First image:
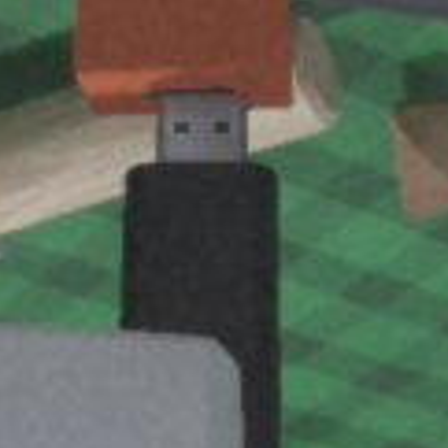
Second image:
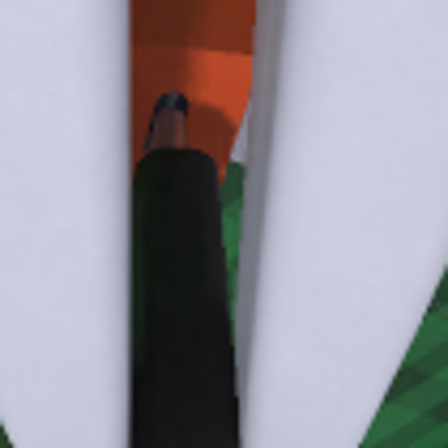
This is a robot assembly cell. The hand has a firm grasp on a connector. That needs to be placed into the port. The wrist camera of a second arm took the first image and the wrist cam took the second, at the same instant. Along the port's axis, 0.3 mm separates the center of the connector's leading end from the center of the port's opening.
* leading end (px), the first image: (202, 96)
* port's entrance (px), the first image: (188, 93)
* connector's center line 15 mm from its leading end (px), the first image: (200, 262)
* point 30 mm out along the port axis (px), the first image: (198, 444)
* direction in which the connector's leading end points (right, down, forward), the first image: [0.03, -0.89, 0.45]
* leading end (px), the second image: (164, 139)
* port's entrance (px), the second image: (166, 126)
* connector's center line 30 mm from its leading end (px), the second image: (182, 411)
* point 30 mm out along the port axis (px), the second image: (169, 406)
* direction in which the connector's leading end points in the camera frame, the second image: [-0.04, -0.82, 0.58]
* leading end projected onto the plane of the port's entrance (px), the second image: (164, 136)
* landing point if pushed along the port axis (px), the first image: (202, 92)
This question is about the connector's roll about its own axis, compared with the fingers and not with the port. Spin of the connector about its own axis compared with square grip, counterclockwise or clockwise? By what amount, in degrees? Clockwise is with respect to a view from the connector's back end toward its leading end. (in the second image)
clockwise, 9.0°
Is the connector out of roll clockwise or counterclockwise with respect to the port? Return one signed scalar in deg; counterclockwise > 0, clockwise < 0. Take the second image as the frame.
0.7
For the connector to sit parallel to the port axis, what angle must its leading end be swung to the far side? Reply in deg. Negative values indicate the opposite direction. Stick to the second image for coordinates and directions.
-1.9
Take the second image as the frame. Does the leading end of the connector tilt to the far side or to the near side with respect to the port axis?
far side
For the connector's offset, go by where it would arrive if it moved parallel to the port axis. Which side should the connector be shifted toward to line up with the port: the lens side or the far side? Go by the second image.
the lens side
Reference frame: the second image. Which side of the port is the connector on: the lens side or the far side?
the far side
